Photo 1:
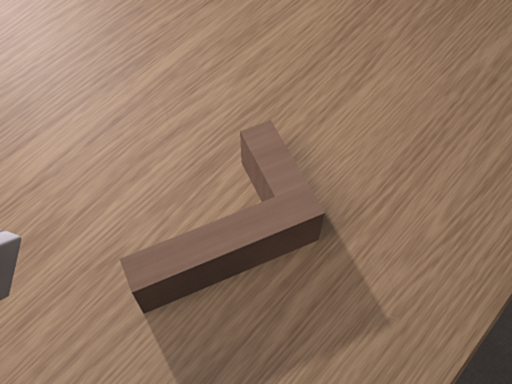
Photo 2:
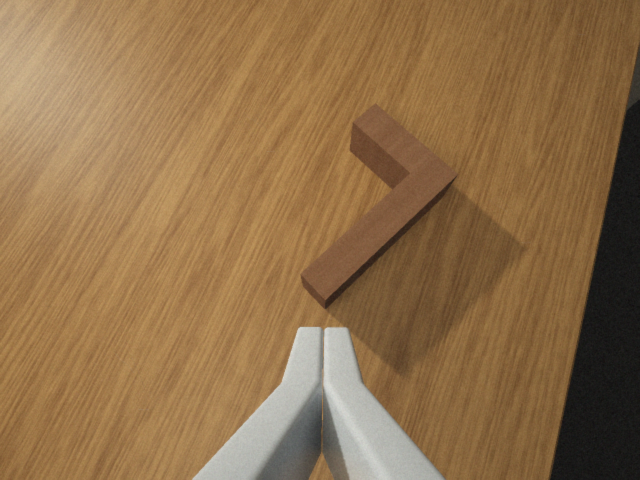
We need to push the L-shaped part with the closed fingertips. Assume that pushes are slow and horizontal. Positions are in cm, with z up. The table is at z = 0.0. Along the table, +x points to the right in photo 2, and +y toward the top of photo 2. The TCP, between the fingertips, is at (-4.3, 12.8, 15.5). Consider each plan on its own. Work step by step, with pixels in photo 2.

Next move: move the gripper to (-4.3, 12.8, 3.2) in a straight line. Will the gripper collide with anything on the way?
Path of the gripper's tip: (323, 361) to (323, 369)
Height above the table: 15.5 cm to 3.2 cm
Nothing is in the way.
Answer: No

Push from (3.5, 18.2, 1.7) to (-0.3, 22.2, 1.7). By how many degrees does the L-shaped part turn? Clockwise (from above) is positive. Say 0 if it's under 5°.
Center of mass: (381, 206)
Path: (453, 274) to (386, 212)
Looking along the push, its line passes 0.1 cm left of the center of mass.
That leaves almost no lever to turn it.
Answer: 0

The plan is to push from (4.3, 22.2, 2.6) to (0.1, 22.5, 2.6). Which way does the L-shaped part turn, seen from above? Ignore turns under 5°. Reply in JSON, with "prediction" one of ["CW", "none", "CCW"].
Center of mass: (381, 206)
Path: (464, 207) to (394, 202)
Looking along the push, its line passes 0.1 cm left of the center of mass.
The fingertip meets that side 43° from head-on, so it slides along it, and the force ends up right of the center of mass.
That turns it counterclockwise.
Answer: {"prediction": "CCW"}
